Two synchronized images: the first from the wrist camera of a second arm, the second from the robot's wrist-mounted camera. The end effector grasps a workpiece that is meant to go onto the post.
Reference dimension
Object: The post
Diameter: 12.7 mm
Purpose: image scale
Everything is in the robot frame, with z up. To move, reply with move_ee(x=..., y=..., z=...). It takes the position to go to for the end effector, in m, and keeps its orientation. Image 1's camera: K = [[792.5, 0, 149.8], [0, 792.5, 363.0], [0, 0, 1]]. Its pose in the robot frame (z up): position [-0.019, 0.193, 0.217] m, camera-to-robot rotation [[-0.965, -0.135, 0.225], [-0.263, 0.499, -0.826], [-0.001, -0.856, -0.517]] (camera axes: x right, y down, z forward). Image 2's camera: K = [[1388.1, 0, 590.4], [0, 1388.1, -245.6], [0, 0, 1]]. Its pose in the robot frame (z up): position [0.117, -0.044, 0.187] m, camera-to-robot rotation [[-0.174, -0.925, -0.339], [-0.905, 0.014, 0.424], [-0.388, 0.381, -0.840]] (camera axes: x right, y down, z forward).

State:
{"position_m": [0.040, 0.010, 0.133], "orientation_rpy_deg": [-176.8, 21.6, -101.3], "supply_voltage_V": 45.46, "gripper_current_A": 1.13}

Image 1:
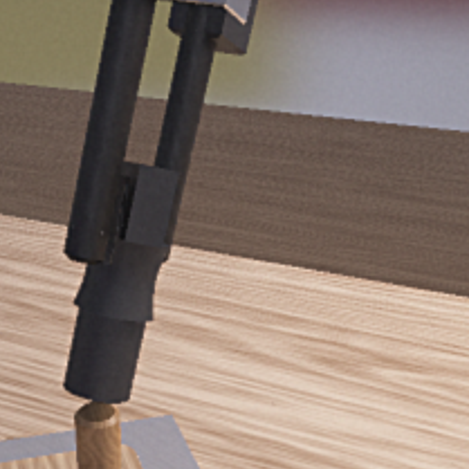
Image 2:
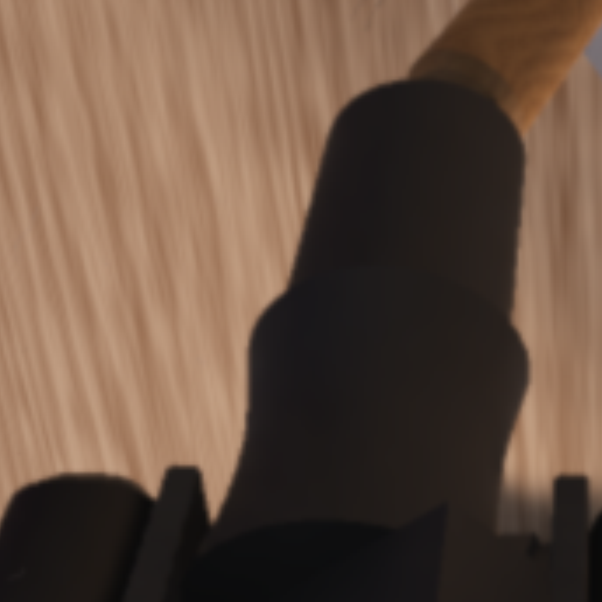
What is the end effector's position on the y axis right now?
0.010

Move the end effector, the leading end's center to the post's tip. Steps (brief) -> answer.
Now at [0.040, 0.010, 0.133]
Move by [0.000, 0.000, -0.006]
x: 0.040 + 0.000 = 0.040
y: 0.010 + 0.000 = 0.010
z: 0.133 - 0.006 = 0.127
Final answer: move_ee(x=0.040, y=0.010, z=0.127)
